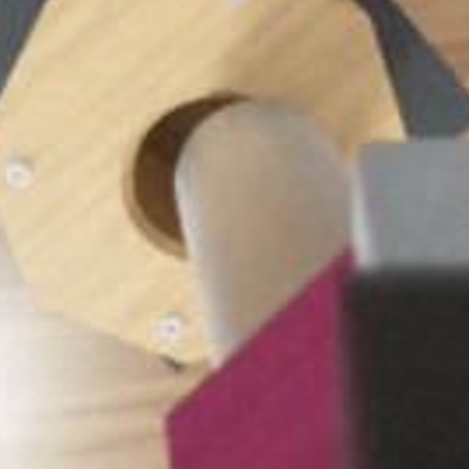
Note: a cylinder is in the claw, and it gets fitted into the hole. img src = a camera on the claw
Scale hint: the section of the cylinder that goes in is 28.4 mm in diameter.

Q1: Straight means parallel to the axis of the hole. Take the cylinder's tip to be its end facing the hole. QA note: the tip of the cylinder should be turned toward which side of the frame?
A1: Right
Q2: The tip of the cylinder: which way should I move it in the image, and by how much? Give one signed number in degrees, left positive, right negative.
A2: -5°
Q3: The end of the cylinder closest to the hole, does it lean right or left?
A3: It leans left.
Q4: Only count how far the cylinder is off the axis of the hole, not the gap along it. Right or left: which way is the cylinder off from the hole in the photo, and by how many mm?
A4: Right, 7 mm
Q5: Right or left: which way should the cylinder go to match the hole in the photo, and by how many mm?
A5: Left, 7 mm
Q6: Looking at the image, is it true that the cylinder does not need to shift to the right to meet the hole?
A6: Yes
